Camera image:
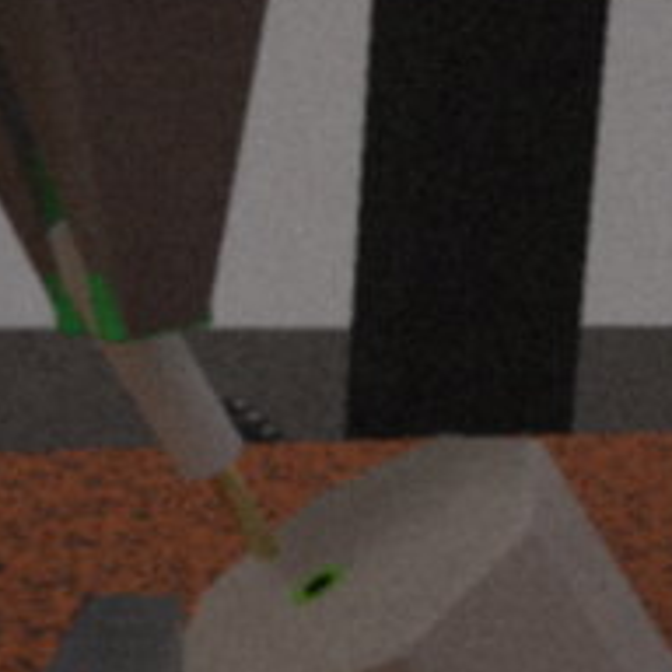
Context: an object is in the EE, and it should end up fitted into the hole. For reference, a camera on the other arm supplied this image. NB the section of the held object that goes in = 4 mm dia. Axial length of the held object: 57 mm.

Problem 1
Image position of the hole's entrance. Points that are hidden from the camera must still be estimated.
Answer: x=318, y=584
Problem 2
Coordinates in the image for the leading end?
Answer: x=269, y=555
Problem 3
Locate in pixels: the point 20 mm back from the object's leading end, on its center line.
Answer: x=204, y=446
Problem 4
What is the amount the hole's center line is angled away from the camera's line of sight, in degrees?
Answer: 68
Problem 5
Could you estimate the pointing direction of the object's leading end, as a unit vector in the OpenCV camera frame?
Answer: [0.40, 0.79, 0.47]
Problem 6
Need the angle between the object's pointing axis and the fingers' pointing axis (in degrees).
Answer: 27
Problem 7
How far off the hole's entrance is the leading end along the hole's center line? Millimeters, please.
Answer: 5.0 mm
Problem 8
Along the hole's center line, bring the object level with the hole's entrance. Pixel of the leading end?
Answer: x=288, y=582
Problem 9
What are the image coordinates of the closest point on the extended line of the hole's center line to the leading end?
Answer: x=299, y=556
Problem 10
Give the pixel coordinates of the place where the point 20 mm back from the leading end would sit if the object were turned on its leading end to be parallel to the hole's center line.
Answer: x=191, y=442
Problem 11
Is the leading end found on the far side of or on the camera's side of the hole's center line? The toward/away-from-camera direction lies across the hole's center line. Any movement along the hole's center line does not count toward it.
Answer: far side
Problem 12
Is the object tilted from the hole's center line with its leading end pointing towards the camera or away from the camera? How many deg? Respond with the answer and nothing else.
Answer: 11° away
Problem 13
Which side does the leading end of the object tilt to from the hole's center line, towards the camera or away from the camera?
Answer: away
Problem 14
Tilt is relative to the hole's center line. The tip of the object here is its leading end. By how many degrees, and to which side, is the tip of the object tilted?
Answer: 3° to the left
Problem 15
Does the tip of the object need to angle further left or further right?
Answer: Further right
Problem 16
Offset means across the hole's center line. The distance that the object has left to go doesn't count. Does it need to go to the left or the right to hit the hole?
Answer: right
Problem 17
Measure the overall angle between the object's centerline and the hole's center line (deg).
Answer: 12
